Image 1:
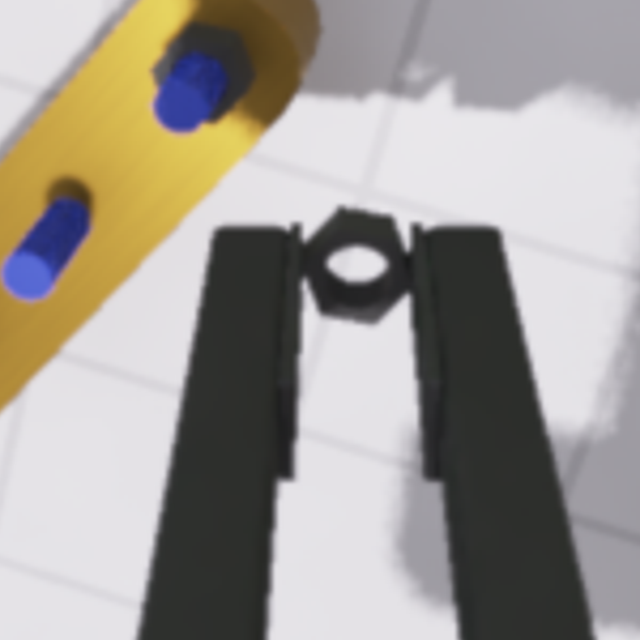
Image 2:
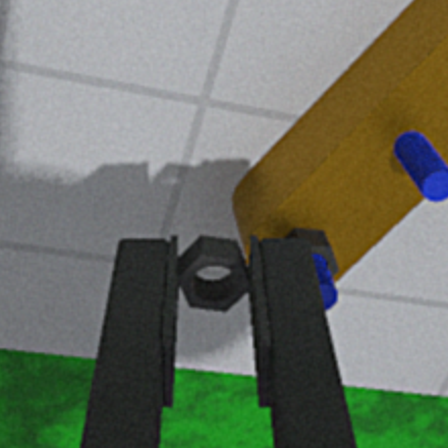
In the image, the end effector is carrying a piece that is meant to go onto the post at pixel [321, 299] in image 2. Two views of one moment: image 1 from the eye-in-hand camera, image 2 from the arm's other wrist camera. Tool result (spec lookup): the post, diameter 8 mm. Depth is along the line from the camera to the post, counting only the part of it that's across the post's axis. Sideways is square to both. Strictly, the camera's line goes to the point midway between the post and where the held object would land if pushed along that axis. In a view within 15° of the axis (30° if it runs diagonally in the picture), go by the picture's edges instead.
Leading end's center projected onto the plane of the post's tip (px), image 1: (361, 232)
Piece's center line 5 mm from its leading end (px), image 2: (213, 278)
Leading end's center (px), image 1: (357, 251)
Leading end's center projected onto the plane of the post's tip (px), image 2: (209, 246)
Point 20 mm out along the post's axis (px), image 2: (348, 369)
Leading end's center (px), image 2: (212, 262)
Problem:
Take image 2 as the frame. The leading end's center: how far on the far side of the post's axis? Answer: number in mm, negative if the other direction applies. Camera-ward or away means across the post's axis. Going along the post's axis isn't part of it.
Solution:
-23
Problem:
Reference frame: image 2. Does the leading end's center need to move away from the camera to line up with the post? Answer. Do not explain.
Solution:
Yes
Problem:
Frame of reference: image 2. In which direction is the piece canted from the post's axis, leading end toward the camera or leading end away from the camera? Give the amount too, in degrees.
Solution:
Away, 2°
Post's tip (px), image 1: (179, 109)
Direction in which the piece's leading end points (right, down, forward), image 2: [-0.03, -0.40, 0.92]
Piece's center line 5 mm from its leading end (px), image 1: (357, 271)
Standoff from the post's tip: 5 mm
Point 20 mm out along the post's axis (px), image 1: (135, 174)
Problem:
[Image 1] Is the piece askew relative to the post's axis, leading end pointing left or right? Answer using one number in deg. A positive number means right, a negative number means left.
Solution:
-5
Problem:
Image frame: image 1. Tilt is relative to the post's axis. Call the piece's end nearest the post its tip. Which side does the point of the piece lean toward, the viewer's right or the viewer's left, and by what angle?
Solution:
The viewer's left, 5°
